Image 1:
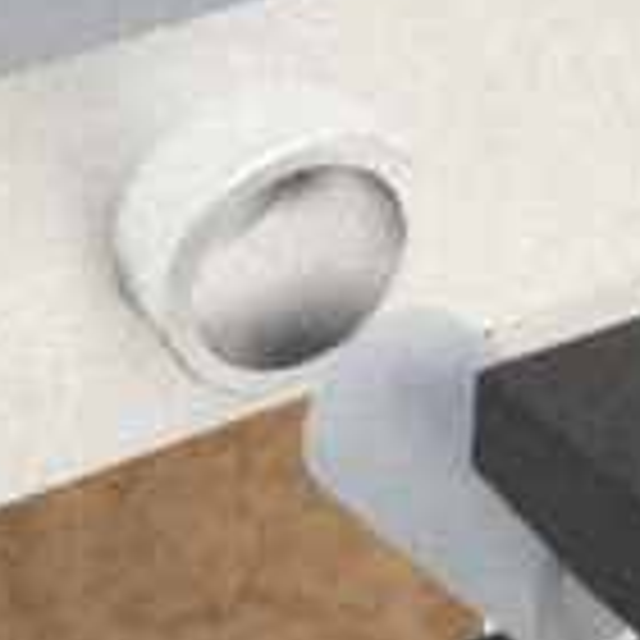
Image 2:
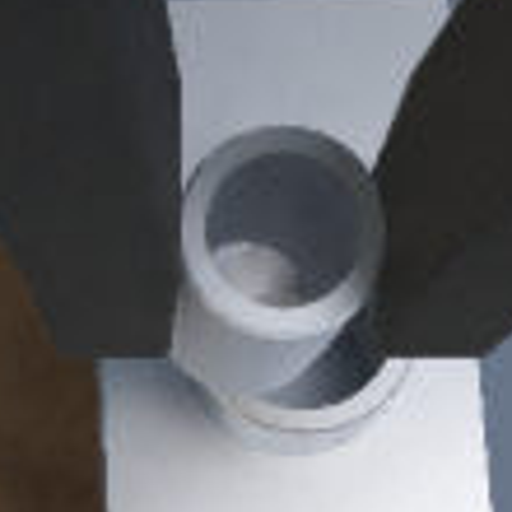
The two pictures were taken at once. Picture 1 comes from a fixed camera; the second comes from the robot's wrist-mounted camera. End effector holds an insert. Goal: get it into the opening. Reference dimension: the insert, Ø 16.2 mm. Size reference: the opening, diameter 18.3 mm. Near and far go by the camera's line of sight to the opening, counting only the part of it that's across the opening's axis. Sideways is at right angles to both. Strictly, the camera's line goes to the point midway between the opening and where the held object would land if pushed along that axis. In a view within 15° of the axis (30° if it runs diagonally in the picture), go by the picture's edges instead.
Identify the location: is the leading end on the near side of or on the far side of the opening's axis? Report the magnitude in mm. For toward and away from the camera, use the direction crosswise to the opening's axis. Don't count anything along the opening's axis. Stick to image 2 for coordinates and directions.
near side, 4.3 mm
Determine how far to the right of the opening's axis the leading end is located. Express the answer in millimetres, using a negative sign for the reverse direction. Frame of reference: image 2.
-5.7
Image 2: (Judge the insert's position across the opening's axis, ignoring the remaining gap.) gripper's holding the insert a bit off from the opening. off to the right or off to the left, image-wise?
to the left
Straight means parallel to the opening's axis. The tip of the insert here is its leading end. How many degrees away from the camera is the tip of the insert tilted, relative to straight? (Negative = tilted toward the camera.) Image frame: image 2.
8°
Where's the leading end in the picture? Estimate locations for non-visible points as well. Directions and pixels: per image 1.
(389, 401)
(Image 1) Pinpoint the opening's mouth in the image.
(300, 268)
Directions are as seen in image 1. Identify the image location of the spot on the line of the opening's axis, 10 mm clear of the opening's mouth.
(368, 341)
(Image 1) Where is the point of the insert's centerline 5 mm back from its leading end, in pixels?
(431, 434)
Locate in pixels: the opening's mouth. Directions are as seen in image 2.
(302, 320)
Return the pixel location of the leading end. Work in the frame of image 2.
(243, 307)
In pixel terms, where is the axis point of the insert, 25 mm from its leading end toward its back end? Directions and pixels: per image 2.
(282, 232)
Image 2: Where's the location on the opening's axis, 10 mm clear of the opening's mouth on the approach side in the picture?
(317, 280)
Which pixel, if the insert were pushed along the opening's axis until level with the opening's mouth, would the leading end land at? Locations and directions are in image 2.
(233, 342)
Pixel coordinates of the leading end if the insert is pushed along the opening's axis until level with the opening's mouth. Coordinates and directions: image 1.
(325, 332)
